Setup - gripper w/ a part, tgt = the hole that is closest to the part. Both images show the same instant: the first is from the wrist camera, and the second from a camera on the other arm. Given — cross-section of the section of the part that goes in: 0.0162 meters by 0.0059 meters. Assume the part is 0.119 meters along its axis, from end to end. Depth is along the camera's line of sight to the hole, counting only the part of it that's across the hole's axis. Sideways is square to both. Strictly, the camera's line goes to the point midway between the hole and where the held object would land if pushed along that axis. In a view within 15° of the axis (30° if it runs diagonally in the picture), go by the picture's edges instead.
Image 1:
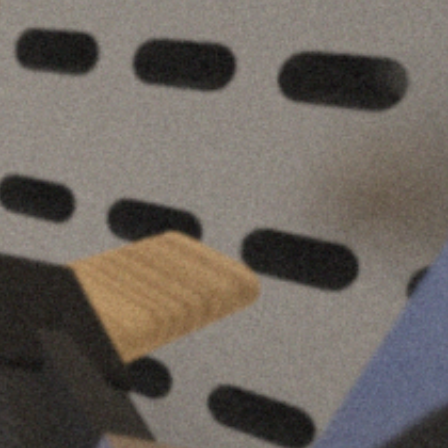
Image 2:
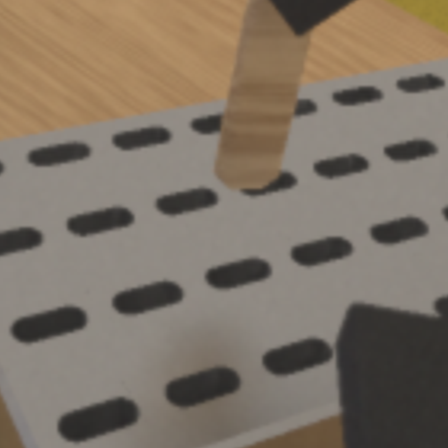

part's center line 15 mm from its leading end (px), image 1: x=168, y=283
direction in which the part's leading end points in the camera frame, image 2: [-0.15, 0.83, 0.54]
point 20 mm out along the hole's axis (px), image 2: x=252, y=212
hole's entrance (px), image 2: x=238, y=273
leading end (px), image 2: x=243, y=184
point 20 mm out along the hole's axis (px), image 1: x=245, y=280
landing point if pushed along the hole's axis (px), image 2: x=226, y=266
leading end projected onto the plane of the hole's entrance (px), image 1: x=290, y=237
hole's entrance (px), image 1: x=297, y=259
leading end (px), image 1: x=217, y=264
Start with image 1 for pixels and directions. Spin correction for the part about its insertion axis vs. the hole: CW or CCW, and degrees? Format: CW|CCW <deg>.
CCW 15
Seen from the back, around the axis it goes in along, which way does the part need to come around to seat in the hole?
Counterclockwise
